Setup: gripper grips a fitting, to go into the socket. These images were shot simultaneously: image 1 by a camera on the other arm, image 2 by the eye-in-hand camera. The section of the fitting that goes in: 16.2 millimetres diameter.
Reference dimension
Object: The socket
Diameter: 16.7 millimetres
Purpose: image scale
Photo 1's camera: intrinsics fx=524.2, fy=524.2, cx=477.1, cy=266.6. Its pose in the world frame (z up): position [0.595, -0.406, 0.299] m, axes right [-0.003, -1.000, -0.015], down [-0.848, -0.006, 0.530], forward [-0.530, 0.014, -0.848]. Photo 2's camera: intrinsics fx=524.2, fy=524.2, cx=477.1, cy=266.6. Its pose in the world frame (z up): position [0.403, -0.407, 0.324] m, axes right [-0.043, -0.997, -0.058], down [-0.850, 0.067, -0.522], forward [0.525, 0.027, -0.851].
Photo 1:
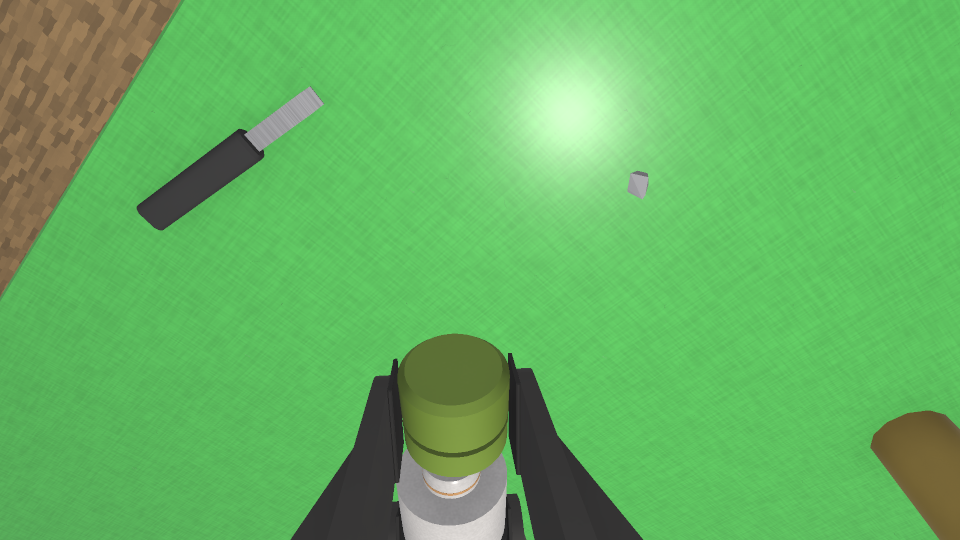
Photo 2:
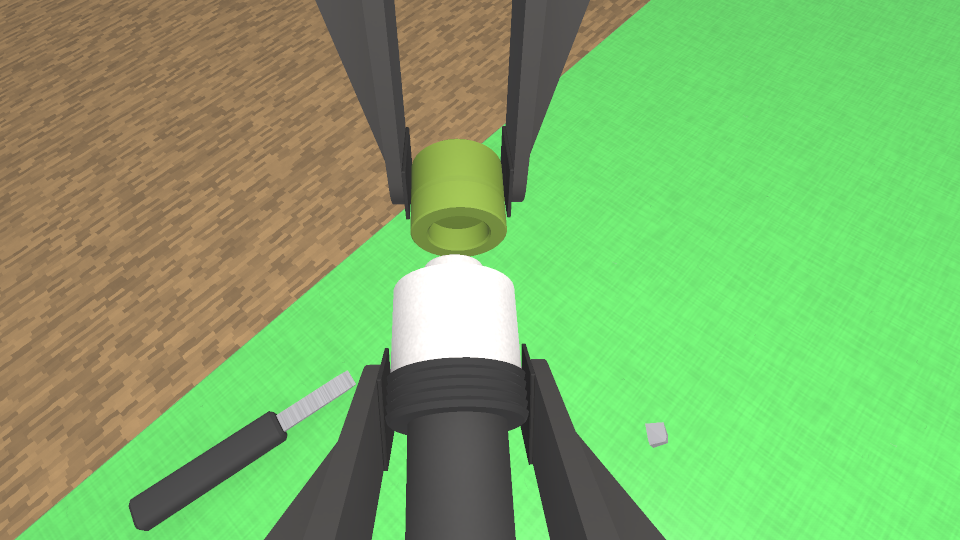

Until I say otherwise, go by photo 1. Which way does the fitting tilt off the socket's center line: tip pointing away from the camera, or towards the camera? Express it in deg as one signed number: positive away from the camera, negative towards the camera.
+1
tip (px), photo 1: x=450, y=456

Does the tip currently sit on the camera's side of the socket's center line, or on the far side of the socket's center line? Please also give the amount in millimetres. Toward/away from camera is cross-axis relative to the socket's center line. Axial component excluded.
0 mm

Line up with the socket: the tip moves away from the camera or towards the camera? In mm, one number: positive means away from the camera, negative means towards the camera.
0
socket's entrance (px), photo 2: x=458, y=234
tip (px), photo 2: x=453, y=269
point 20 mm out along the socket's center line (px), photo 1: x=458, y=477

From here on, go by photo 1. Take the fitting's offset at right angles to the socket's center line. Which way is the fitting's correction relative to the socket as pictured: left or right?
Right

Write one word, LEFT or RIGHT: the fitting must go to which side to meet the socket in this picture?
RIGHT
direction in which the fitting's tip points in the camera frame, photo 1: [0.00, -0.83, -0.56]
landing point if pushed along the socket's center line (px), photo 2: x=452, y=235
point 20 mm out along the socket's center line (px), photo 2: x=461, y=300
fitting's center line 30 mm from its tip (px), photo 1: x=454, y=517
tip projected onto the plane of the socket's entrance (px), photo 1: x=449, y=431
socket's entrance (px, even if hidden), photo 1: x=456, y=432
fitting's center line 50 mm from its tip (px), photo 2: x=458, y=469
